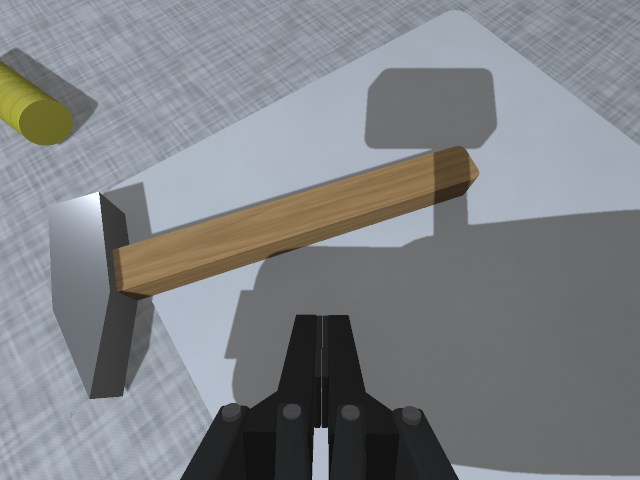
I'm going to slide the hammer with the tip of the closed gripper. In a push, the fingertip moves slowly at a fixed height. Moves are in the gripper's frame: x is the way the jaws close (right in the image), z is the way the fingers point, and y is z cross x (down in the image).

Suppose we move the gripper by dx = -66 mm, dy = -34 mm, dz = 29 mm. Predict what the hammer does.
It slides, and turns counterclockwise by about 35° (seen from above).

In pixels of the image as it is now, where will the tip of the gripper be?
(180, 234)

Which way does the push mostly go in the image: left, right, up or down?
left

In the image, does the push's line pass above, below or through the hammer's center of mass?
Above it
